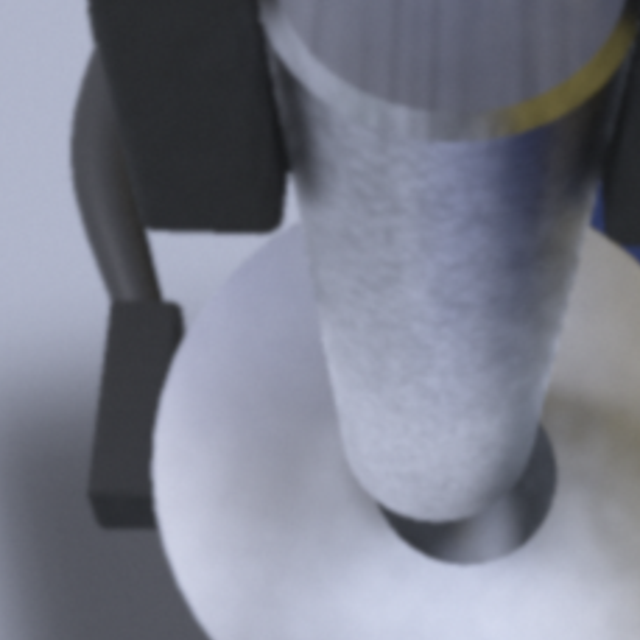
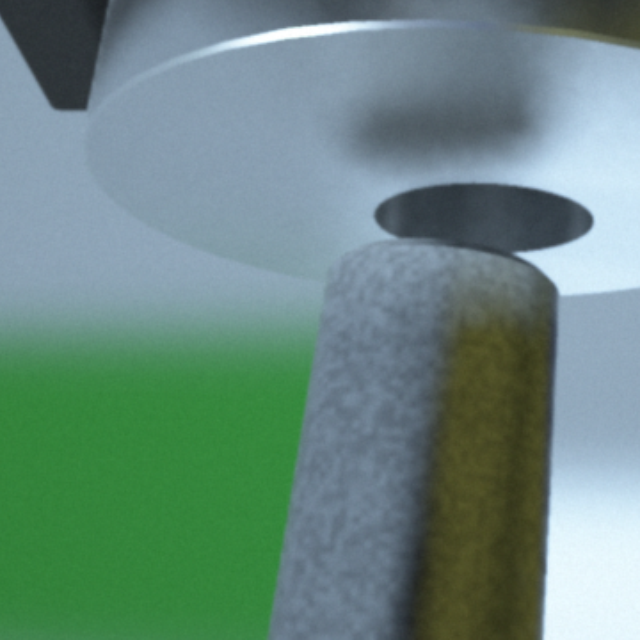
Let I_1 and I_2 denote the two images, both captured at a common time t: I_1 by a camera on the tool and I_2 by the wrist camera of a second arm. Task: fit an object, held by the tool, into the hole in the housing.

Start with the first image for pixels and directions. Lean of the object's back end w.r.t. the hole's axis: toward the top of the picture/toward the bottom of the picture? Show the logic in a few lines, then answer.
Leading end at x=438, y=430
50 mm back along its center line: x=443, y=238
If it were straight, that would be at x=477, y=284
The difference has a component of 46.2 px toward the top of the picture
At about 11.79 px/mm, that's 46.2 / 11.79 = 3.9 mm
Its back end leans asin(3.9 / 50) = 4° that way, so its leading end points toward the bottom of the picture
Answer: Up
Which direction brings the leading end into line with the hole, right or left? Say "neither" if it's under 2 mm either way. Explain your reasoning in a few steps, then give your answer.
Leading end at x=438, y=430, hole at x=465, y=472
Gap along the axis ≈ 6.8 mm
Pushed straight in, it lands at x=434, y=443
Its miss has a component of 30.5 px left
Scale that way ≈ 8.32 px/mm
Offset = 30.5 / 8.32 = 3.7 mm
Answer: Right
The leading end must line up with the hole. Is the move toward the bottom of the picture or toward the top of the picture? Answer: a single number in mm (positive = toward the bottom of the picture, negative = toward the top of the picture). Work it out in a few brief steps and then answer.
Leading end at x=438, y=430, hole at x=465, y=472
Gap along the axis ≈ 6.8 mm
Pushed straight in, it lands at x=434, y=443
Its miss has a component of 28.0 px toward the top of the picture
Scale that way ≈ 8.16 px/mm
Offset = 28.0 / 8.16 = 3.4 mm
Answer: 3.4
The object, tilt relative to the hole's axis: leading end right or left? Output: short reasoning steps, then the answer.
Leading end at x=438, y=430
50 mm back along its center line: x=443, y=238
If it were straight, that would be at x=477, y=284
The difference has a component of 33.7 px left
At about 12.52 px/mm, that's 33.7 / 12.52 = 2.7 mm
Its back end leans asin(2.7 / 50) = 3° that way, so its leading end points right
Answer: Right
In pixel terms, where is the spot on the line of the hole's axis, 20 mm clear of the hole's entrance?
x=480, y=433
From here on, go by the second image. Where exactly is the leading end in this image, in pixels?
x=444, y=277
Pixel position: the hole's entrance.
x=483, y=222
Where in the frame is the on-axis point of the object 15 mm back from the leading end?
x=428, y=437
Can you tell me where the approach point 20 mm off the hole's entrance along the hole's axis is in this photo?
x=477, y=423
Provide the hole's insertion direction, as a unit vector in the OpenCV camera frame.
[0.03, -0.94, 0.33]
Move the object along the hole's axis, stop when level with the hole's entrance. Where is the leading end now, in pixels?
x=447, y=210
